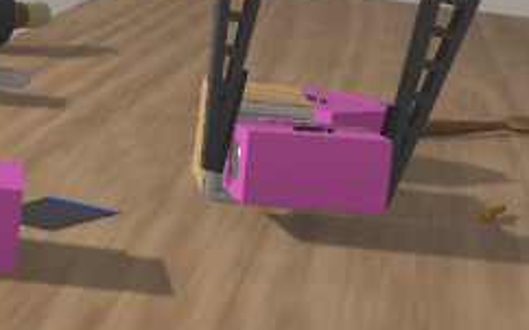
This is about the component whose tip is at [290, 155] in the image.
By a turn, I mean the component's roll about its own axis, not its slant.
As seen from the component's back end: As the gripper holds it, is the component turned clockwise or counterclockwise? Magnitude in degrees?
9° counterclockwise
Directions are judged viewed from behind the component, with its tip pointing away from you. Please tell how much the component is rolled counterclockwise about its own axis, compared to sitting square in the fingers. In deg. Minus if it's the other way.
+9
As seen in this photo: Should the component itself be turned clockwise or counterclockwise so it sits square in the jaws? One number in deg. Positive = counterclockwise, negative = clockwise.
-9
